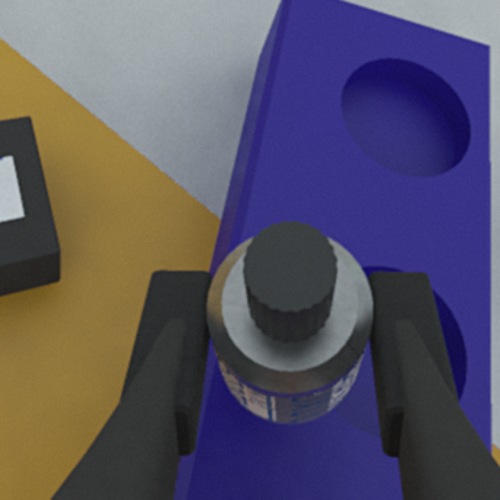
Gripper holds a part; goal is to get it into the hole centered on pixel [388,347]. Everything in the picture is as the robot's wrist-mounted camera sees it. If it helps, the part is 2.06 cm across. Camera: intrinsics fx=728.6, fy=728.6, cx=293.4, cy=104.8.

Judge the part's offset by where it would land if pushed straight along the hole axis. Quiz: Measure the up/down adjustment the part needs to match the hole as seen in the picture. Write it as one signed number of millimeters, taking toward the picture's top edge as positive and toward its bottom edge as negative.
+5 mm
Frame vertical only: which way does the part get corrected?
Toward the top
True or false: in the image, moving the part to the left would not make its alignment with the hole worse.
False
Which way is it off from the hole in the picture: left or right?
Left
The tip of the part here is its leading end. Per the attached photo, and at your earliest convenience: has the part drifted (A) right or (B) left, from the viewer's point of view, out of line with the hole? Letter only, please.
B
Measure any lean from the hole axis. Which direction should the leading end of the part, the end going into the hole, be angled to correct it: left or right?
left
